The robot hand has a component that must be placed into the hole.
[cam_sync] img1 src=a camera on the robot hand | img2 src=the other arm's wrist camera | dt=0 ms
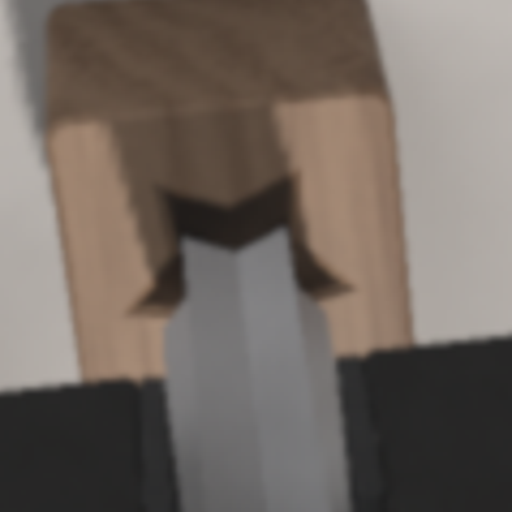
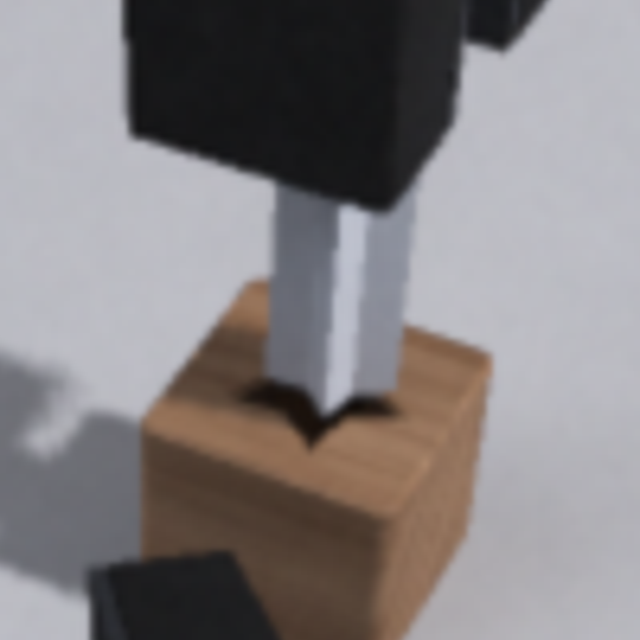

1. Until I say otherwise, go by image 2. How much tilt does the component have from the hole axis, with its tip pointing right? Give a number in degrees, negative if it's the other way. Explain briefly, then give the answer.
Tip at (332, 370)
10 mm back along its center line: (341, 261)
If it were straight, that would be at (341, 261)
The difference has a component of 0.0 px right
At about 14.33 px/mm, that's 0.0 / 14.33 = 0.0 mm
Its back end leans asin(0.0 / 10) = 0° that way
So: 0

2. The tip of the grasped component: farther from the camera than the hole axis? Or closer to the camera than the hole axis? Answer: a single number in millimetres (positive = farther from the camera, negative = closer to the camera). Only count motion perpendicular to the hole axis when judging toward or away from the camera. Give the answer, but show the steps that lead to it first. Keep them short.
Image 2: tip at (332, 370), hole at (319, 386)
Image 1: tip at (241, 296), hole at (237, 267)
Let g be the gap along the axis, d the offset away from image 2's camera, and s the offset to the right in image 2
s ≈ 0.9 mm
In image 2 it looks 1.3 mm out along the axis: 0.75 g + 0.66 d = 1.3
In image 1 it looks 0.0 mm across the axis (right is positive): 0.93 d + 0.37 s = 0.0
Solving: g = 2.0 mm, d = -0.4 mm
So: -0.4

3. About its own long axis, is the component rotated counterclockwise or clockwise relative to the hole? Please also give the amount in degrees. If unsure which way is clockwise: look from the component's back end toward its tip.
0°

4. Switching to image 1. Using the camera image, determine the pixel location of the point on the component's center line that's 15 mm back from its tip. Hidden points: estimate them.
(256, 417)

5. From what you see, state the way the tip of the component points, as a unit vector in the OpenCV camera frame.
[-0.16, -0.50, 0.85]

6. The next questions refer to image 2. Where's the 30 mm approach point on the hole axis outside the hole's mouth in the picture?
(346, 32)

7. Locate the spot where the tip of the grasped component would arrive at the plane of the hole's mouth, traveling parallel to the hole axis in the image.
(331, 390)

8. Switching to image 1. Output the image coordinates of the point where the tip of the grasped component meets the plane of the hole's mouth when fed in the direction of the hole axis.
(239, 281)
